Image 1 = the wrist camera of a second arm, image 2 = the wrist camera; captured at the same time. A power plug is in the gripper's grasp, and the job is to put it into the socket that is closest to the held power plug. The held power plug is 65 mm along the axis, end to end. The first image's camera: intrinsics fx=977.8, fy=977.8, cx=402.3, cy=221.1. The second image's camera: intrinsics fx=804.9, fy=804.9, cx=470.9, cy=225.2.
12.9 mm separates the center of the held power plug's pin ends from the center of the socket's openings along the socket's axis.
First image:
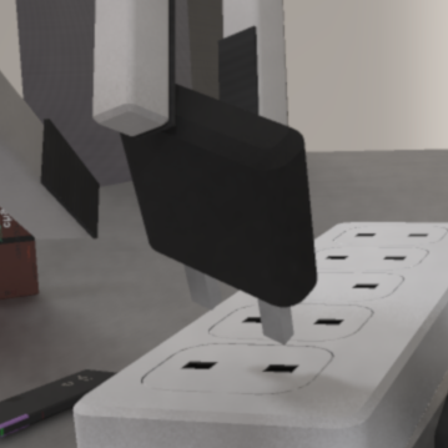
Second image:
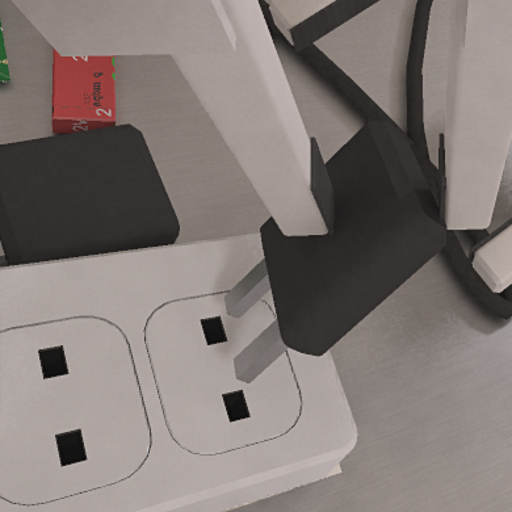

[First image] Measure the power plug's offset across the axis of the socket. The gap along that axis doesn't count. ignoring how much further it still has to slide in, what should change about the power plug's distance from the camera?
make it farther
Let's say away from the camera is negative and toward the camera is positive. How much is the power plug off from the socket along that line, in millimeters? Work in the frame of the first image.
+1 mm
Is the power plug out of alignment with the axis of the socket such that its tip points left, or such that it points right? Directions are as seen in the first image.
Right
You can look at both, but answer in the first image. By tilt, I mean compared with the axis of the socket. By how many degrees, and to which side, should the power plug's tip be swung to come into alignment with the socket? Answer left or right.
4 degrees, left
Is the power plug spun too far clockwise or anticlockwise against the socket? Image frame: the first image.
clockwise
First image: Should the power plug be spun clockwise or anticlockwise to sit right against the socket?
anticlockwise
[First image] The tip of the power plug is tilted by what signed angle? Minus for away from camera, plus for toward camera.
-33°
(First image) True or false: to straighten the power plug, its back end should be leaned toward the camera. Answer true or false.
false
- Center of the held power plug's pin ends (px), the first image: (242, 318)
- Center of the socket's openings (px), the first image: (239, 366)
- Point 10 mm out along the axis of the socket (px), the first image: (236, 328)
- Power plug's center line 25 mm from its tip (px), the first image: (229, 248)
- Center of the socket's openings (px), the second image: (224, 367)
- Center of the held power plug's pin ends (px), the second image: (234, 339)
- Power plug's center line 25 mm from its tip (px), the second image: (300, 278)
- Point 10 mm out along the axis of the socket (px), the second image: (232, 351)
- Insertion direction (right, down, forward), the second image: [-0.42, 0.53, 0.74]
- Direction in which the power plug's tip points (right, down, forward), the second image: [-0.72, 0.64, 0.26]
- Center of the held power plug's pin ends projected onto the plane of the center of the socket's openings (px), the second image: (225, 359)
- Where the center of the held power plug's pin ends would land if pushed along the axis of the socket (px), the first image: (246, 368)
